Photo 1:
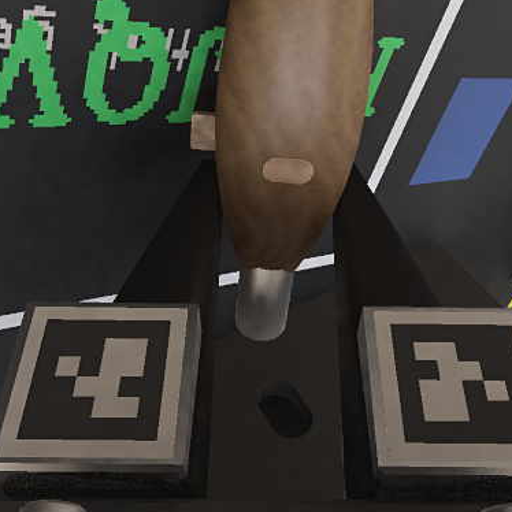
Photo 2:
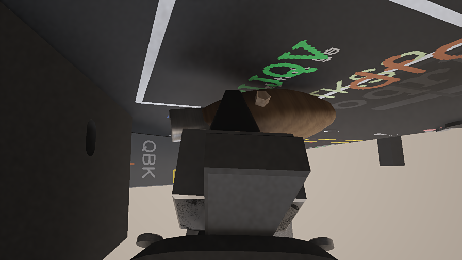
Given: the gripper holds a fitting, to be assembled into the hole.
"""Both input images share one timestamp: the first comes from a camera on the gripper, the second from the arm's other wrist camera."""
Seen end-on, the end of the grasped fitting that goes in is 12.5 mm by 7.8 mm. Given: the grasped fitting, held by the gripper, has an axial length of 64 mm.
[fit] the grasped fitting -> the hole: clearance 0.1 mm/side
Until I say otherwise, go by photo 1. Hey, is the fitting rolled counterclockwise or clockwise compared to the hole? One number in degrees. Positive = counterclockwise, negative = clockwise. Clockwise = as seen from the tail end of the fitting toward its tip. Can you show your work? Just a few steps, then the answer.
Across its tip, its midline runs from x=236, y=312 to x=283, y=315
Matched to the hole, that would run from x=239, y=320 to x=280, y=307
So it's rolled about 31° clockwise
Answer: -31
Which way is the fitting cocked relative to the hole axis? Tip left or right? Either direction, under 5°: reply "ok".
ok
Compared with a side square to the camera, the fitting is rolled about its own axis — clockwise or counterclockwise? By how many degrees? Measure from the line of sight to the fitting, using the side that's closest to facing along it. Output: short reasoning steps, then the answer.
Across its tip, its midline runs from x=236, y=312 to x=283, y=315
Square to the camera, that would run from x=237, y=310 to x=283, y=316
So it's rolled about 5° counterclockwise
Answer: counterclockwise, 5°
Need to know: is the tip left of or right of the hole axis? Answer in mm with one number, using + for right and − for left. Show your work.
Tip at x=260, y=313, hole at x=284, y=408
Gap along the axis ≈ 27.2 mm
Pushed straight in, it lands at x=254, y=403
Its miss has a component of 29.8 px left
Scale that way ≈ 5.38 px/mm
Offset = 29.8 / 5.38 = 5.5 mm
Answer: -5.5
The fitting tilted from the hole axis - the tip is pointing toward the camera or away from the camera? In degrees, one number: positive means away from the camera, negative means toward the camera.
-10
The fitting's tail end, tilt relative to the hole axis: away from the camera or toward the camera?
away
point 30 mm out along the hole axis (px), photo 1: x=296, y=307
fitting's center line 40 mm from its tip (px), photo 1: x=292, y=76
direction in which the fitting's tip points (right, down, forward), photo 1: [-0.11, 0.81, 0.57]
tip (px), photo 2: x=170, y=125
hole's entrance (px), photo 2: x=91, y=137
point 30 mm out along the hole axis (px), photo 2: x=179, y=137
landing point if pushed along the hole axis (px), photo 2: x=86, y=125
